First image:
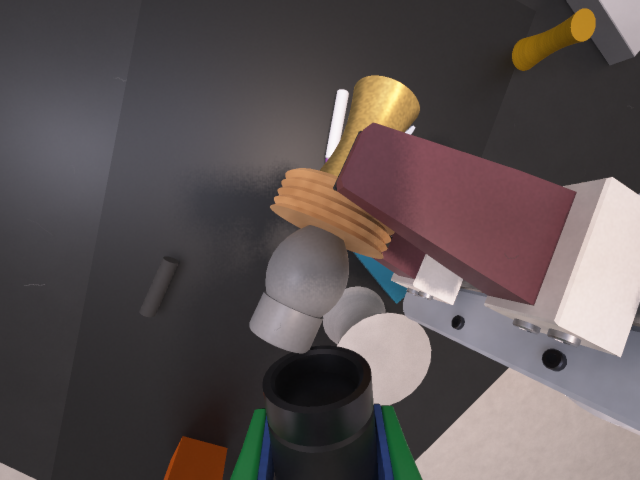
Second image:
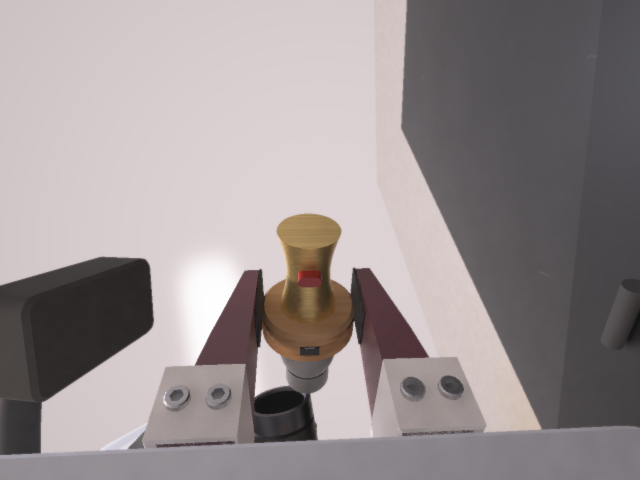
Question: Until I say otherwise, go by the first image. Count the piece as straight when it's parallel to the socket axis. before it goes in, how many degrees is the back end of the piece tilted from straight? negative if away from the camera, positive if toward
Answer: -12°
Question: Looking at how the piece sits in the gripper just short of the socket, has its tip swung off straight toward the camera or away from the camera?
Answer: Its tip has swung 12° toward the camera.
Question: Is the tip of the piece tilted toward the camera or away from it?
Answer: toward
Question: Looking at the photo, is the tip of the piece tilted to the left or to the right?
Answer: To the left.
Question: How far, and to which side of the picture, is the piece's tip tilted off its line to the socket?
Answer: 31° to the left
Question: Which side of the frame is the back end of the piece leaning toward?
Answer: Right
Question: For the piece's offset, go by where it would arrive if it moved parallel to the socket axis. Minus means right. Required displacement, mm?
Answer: -8 mm
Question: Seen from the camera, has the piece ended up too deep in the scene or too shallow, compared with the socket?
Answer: Too deep
